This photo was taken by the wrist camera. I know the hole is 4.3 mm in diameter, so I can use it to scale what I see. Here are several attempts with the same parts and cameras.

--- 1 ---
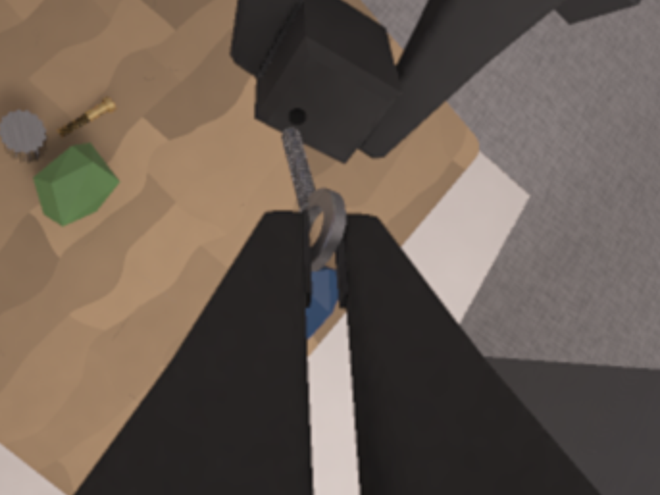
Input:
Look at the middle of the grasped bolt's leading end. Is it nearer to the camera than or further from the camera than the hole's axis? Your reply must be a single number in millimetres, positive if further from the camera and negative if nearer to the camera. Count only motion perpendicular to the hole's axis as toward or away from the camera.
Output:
-1.4
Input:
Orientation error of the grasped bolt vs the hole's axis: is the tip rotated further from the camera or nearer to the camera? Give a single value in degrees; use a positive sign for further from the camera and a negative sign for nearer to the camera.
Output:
1
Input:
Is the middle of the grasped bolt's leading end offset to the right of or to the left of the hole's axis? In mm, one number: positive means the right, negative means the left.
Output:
-1.5
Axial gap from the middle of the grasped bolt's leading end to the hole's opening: 9.1 mm

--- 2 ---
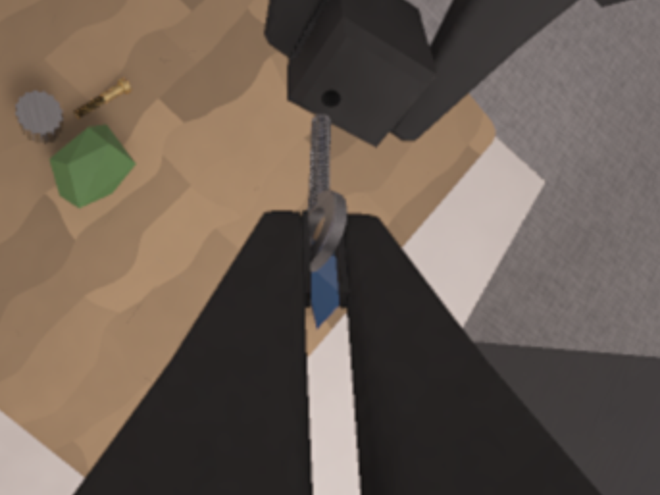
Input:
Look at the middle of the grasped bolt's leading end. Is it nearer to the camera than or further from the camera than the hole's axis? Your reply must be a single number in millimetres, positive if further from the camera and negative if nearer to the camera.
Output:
-1.7
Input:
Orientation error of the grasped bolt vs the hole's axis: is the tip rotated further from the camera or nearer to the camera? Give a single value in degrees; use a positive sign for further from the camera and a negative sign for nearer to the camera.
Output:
-4
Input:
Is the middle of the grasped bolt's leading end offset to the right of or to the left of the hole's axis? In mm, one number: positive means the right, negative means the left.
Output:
-2.4
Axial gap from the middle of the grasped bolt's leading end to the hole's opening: 10.5 mm

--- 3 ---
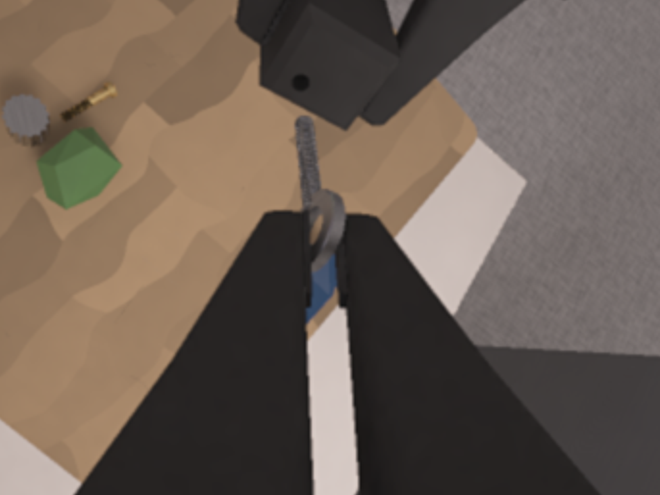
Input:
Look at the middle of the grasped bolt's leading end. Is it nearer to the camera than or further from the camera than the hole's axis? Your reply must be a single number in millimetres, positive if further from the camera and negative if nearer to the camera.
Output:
-2.3
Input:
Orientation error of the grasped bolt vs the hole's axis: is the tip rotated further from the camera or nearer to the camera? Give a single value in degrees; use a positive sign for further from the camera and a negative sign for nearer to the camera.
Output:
-5
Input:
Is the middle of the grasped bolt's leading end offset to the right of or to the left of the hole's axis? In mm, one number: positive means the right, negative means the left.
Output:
0.3
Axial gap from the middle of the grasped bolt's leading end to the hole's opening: 19.2 mm

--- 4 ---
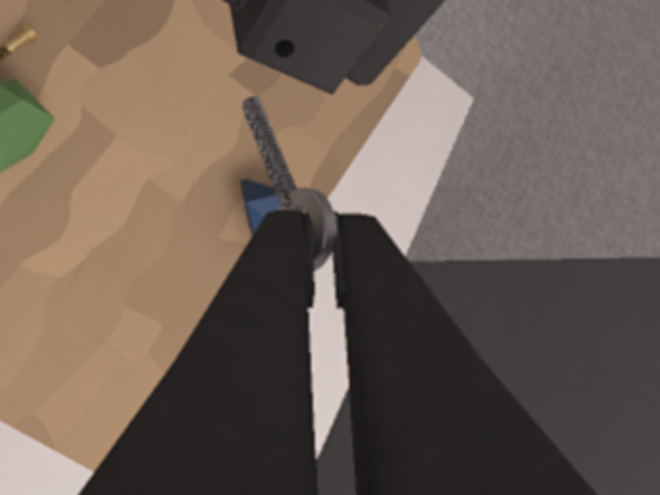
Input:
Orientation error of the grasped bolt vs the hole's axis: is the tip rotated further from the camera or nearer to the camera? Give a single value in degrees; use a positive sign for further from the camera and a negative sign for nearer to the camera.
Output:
-12
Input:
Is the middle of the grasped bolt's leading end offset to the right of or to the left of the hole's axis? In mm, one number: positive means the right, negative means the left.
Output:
-8.8
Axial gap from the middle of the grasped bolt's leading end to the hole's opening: 14.7 mm
